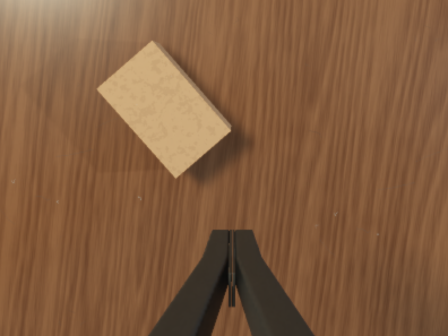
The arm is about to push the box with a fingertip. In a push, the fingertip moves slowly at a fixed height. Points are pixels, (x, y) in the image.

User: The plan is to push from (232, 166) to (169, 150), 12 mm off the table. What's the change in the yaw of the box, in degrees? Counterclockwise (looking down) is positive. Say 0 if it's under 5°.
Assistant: -26
